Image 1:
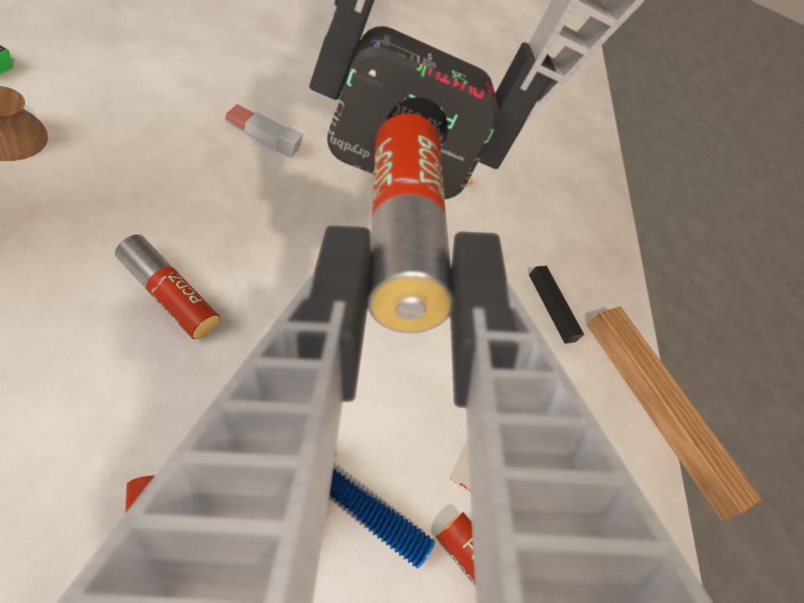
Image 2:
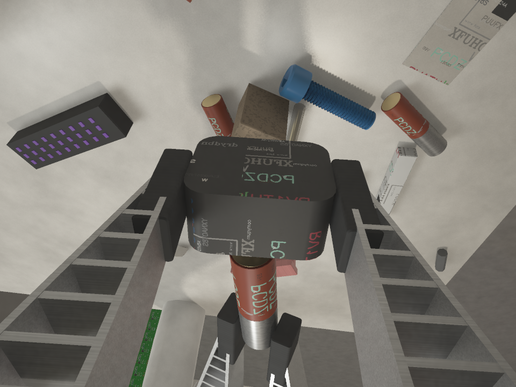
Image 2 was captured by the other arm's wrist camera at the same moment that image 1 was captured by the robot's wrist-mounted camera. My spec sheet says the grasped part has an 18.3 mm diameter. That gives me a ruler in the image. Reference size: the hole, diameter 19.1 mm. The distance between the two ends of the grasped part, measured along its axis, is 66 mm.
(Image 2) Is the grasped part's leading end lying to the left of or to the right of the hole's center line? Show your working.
Leading end at (252, 249), hole at (260, 227)
Gap along the axis ≈ 12.1 mm
Pushed straight in, it lands at (253, 226)
Its miss has a component of 6.8 px to the left
Scale that way ≈ 2.68 px/mm
Offset = 6.8 / 2.68 = 2.5 mm
Answer: Left

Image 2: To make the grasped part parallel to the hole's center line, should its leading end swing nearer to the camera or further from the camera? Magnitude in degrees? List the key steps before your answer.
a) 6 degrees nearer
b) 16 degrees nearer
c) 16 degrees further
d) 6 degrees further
Leading end at (252, 249)
50 mm back along its center line: (258, 317)
If it were straight, that would be at (248, 327)
The difference has a component of 10.1 px further from the camera
At about 1.81 px/mm, that's 10.1 / 1.81 = 5.6 mm
Its back end leans asin(5.6 / 50) = 6° that way, so its leading end points nearer to the camera
Answer: d

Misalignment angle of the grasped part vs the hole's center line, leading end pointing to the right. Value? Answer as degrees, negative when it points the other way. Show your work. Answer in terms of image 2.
Leading end at (252, 249)
50 mm back along its center line: (258, 317)
If it were straight, that would be at (248, 327)
The difference has a component of 10.1 px to the right
At about 2.1 px/mm, that's 10.1 / 2.1 = 4.8 mm
Its back end leans asin(4.8 / 50) = 6° that way, so its leading end points to the left
Answer: -6
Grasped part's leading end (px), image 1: (407, 142)
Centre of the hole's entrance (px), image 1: (416, 128)
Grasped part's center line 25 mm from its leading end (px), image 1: (408, 193)
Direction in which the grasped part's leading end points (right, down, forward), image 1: [-0.01, -0.72, 0.69]
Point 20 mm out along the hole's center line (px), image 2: (257, 265)
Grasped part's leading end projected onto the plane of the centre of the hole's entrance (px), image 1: (408, 126)
